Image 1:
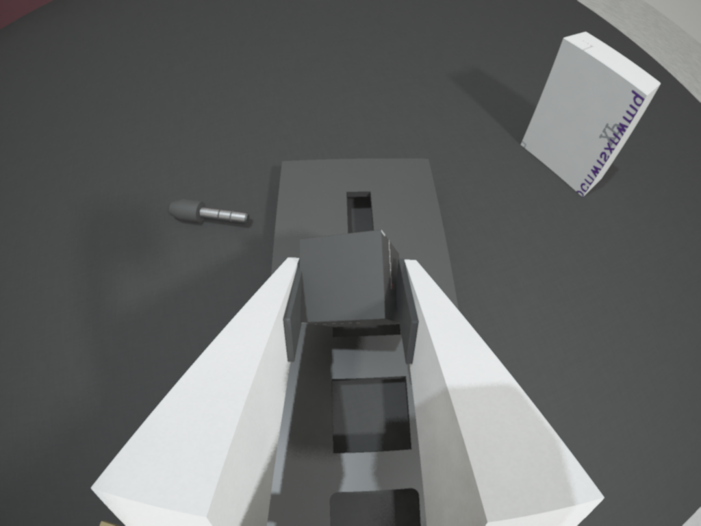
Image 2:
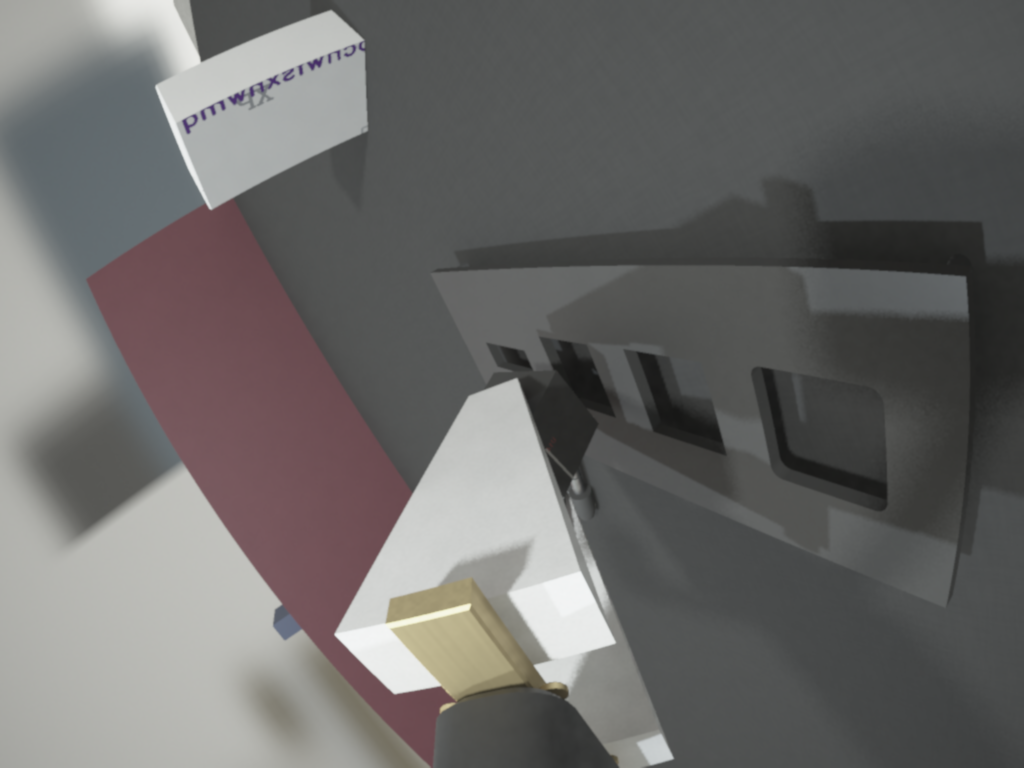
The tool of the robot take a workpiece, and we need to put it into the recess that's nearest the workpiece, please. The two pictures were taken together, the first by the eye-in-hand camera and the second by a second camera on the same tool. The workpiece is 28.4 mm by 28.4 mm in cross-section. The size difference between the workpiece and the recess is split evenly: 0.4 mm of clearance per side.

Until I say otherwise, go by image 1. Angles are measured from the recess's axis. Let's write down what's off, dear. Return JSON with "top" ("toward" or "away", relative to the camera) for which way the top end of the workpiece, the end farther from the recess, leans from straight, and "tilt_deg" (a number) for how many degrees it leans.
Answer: {"top": "toward", "tilt_deg": 19.9}

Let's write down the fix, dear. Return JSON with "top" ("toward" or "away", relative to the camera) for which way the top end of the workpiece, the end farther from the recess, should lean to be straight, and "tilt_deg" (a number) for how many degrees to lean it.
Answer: {"top": "away", "tilt_deg": 19.9}

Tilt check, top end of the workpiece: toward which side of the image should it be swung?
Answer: Right

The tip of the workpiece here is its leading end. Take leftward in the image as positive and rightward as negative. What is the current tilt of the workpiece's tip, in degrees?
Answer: -14.8°

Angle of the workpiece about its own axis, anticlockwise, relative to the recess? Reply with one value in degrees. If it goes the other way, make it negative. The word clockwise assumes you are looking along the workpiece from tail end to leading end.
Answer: -2.9

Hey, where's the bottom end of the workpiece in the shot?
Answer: (366, 290)

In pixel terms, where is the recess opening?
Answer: (365, 304)

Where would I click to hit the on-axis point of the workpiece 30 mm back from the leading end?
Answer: (344, 279)

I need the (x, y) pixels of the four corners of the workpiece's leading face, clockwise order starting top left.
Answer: (333, 259), (399, 253), (402, 323), (334, 326)

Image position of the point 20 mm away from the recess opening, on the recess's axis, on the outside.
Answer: (367, 284)

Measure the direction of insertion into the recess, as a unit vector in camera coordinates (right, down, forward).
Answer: [-0.01, 0.50, 0.86]

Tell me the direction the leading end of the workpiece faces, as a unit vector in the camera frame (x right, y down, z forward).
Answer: [0.28, 0.20, 0.94]

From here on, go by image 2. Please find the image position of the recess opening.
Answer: (576, 375)

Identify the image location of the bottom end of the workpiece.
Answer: (546, 397)

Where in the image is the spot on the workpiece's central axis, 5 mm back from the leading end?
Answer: (540, 409)

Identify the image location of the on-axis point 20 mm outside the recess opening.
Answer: (533, 407)

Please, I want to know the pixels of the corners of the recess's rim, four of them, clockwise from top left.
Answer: (538, 336), (586, 344), (616, 418), (567, 402)

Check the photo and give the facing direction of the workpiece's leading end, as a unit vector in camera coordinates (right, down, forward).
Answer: [0.44, -0.78, 0.44]

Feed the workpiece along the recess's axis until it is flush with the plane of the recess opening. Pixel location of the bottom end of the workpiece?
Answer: (576, 375)

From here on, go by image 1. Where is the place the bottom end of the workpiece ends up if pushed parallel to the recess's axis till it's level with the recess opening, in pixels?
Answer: (365, 304)
